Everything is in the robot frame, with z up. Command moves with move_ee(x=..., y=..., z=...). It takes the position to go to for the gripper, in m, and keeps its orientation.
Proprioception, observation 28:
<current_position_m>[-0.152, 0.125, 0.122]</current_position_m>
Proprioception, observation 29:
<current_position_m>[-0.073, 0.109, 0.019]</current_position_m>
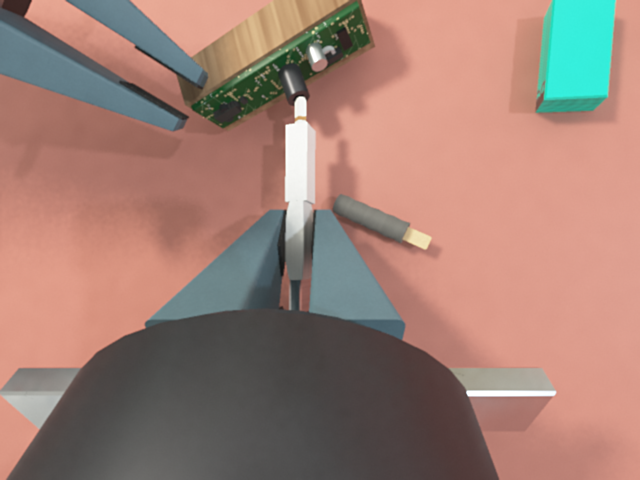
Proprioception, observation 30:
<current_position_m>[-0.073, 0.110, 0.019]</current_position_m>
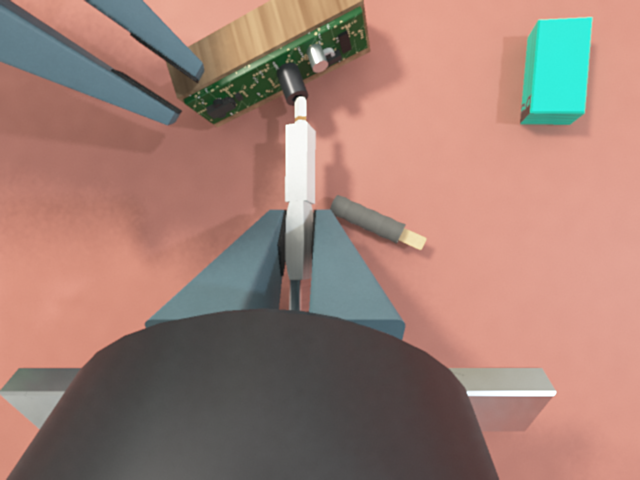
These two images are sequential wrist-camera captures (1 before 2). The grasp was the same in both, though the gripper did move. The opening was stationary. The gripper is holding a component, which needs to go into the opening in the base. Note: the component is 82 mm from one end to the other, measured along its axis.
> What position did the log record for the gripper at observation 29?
[-0.073, 0.109, 0.019]
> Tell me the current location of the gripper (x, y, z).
[-0.073, 0.110, 0.019]
